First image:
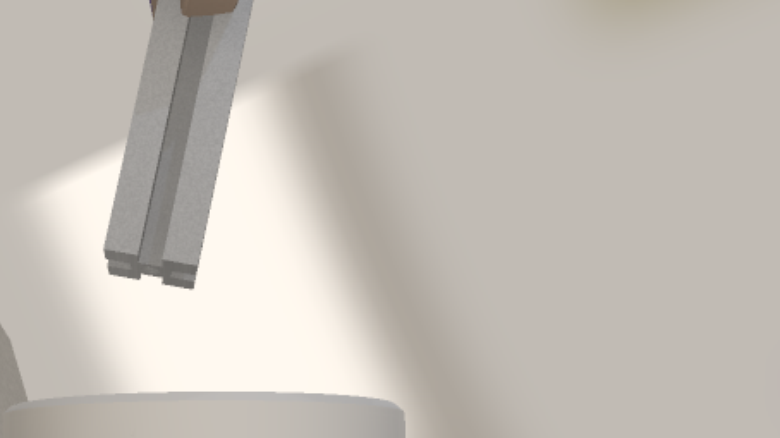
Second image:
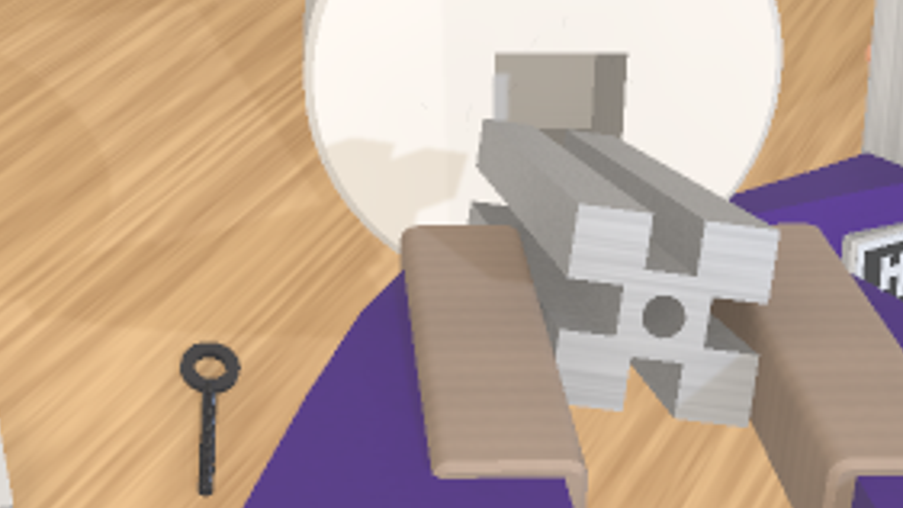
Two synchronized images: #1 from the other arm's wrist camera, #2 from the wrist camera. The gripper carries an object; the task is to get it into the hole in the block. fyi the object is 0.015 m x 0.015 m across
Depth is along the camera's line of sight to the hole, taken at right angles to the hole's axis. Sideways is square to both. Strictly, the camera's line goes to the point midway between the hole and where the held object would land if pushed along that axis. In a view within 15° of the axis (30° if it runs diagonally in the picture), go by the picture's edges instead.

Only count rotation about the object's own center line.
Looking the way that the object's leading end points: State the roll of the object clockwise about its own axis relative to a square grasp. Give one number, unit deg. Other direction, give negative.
+7.9
